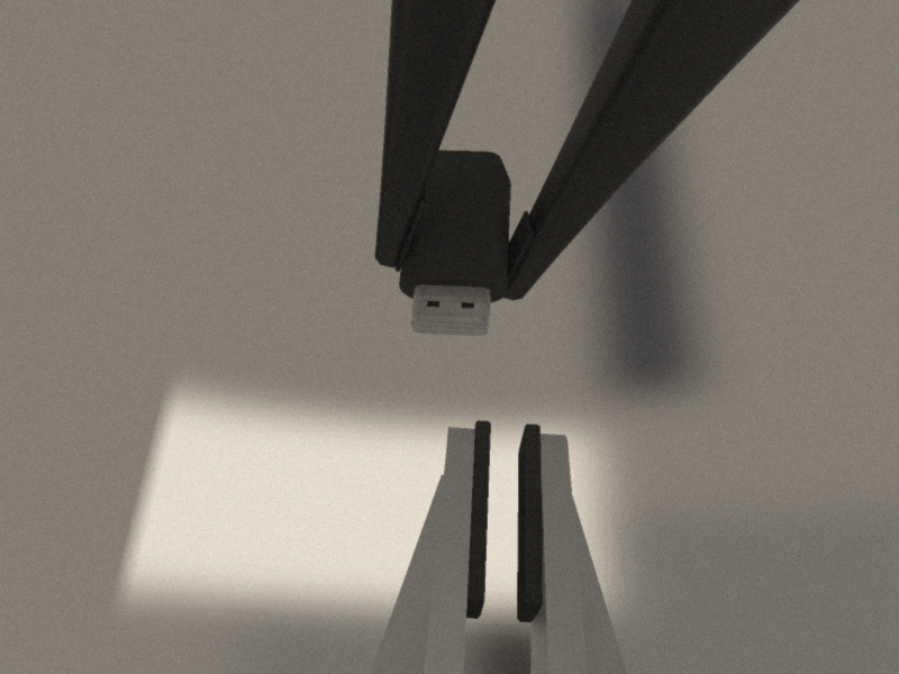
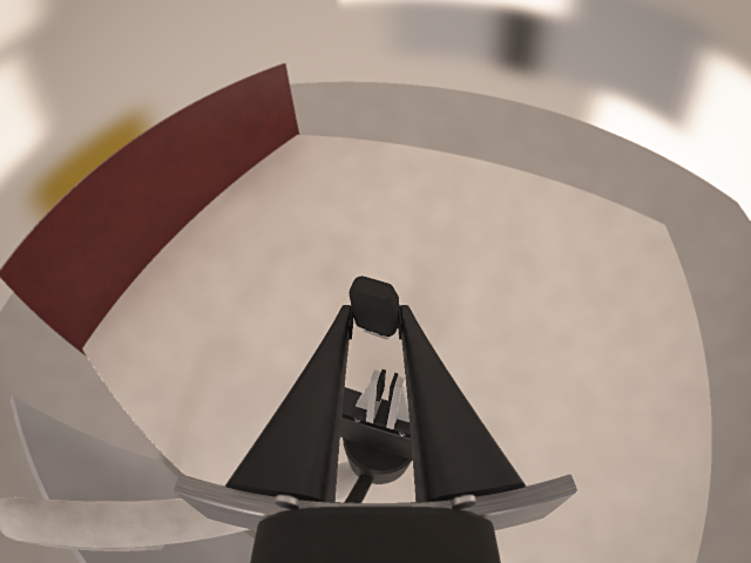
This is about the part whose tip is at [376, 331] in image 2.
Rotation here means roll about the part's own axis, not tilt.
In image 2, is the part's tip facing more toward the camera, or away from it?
Away
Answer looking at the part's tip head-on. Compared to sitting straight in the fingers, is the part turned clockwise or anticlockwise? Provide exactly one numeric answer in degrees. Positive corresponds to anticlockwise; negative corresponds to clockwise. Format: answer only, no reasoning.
22
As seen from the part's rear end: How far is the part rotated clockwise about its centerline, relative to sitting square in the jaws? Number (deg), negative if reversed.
22
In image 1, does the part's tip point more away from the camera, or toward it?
Toward
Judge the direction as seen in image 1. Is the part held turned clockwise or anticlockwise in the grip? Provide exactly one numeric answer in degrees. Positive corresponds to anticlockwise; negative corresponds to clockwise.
22
